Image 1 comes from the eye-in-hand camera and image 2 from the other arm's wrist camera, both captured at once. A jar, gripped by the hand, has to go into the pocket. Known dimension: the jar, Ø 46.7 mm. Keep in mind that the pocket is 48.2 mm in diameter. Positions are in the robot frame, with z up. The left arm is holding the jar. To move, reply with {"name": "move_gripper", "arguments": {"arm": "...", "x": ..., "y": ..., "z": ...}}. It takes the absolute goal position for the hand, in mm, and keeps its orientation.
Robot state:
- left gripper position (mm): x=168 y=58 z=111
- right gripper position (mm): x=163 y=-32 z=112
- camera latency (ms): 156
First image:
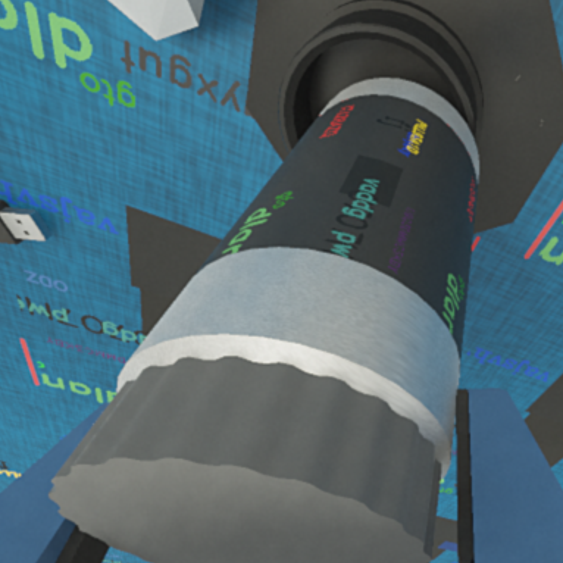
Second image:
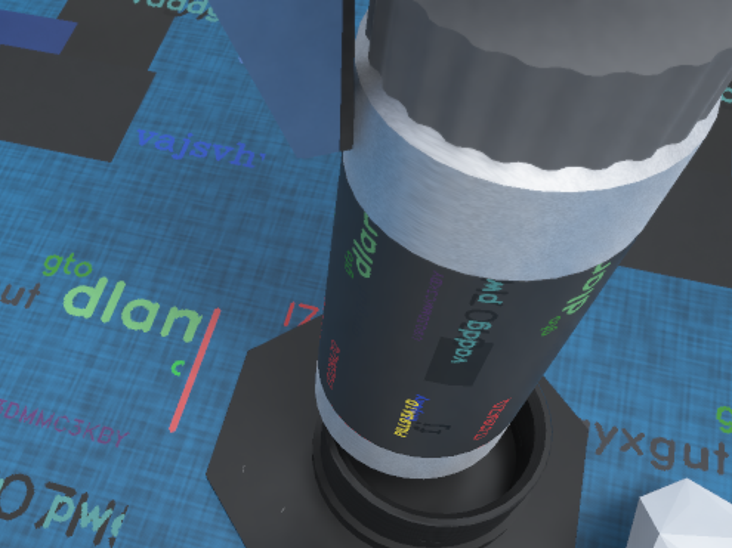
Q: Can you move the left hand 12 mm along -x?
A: {"name": "move_gripper", "arguments": {"arm": "left", "x": 156, "y": 58, "z": 111}}
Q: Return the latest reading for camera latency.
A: 156 ms
